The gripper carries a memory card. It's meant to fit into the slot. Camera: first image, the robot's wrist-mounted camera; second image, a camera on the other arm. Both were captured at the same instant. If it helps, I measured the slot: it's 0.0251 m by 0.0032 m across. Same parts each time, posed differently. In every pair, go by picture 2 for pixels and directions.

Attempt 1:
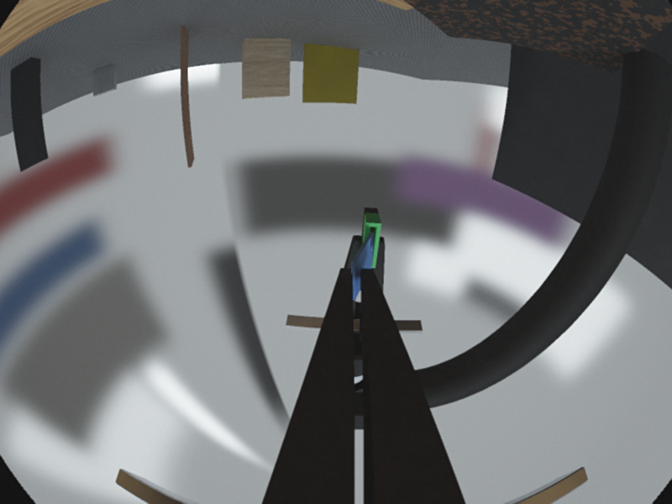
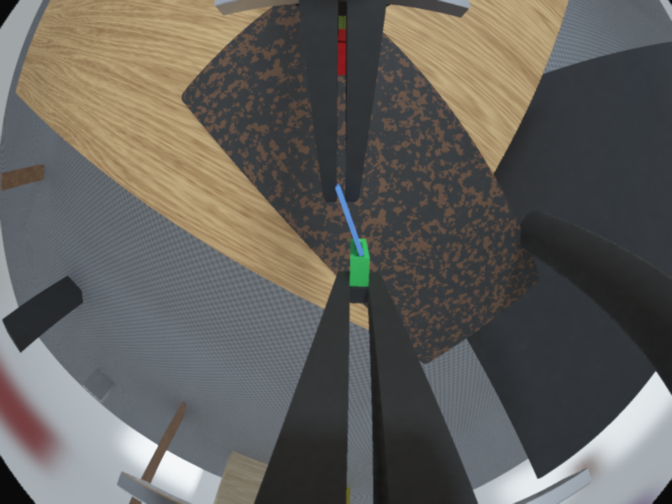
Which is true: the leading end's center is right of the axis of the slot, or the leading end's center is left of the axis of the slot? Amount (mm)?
Right, 0.3 mm
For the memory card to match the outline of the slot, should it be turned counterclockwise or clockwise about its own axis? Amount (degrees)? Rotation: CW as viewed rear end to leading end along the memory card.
Clockwise, 3.6°
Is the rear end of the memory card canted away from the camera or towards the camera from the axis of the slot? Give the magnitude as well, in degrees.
Towards, 1.6°
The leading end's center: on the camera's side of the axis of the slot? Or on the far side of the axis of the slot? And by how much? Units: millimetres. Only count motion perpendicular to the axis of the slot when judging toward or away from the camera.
Camera's side, 2.1 mm
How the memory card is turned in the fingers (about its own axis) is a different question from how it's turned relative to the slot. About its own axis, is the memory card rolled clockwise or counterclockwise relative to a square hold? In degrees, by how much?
Counterclockwise, 1.2°
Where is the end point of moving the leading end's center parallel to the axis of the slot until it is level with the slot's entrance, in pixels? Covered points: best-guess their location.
(359, 248)

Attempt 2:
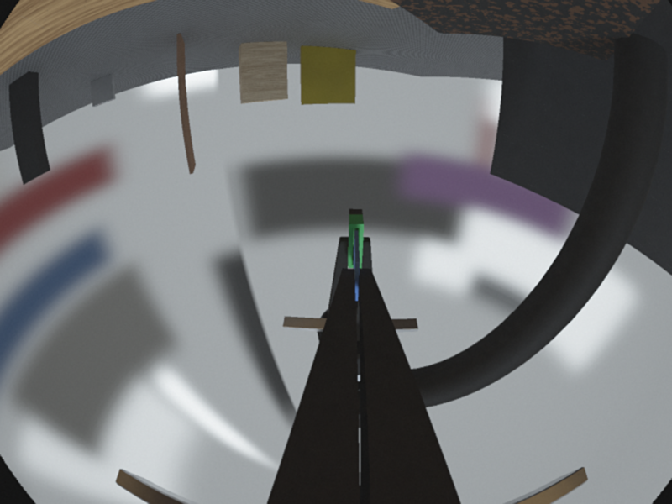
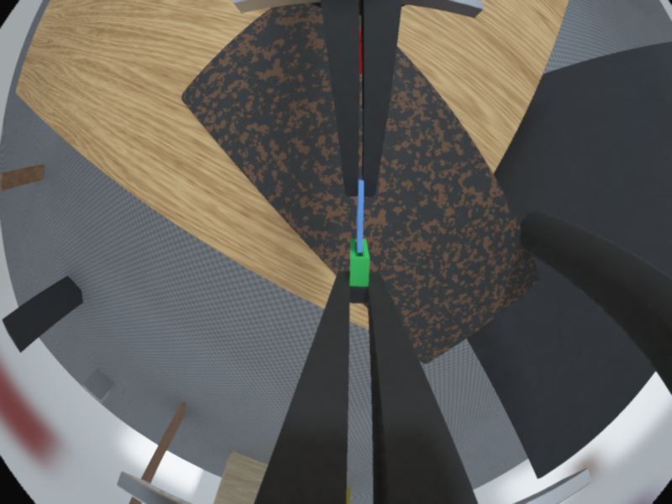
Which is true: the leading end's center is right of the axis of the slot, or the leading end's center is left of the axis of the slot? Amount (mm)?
0.0 mm
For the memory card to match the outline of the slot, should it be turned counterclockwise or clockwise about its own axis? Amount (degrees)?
0.0°
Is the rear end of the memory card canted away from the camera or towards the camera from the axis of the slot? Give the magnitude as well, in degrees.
0.0°
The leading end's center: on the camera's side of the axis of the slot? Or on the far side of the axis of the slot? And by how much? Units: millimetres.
0.0 mm
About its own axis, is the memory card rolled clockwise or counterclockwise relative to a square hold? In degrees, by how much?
0.0°
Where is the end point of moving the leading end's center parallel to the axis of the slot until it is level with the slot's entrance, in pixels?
(358, 247)
